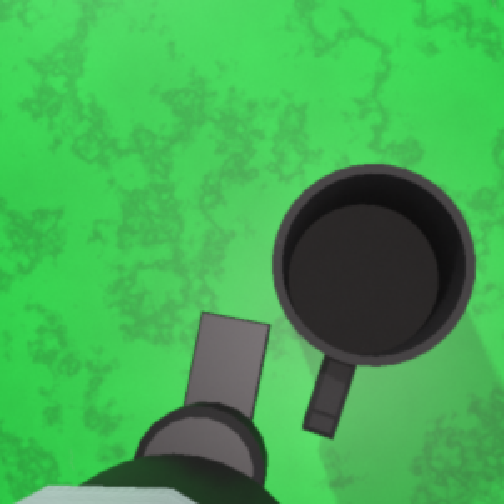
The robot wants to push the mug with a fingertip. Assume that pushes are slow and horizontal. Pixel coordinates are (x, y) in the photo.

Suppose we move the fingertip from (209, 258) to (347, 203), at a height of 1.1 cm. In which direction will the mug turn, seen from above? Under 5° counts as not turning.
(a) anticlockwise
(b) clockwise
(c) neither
b
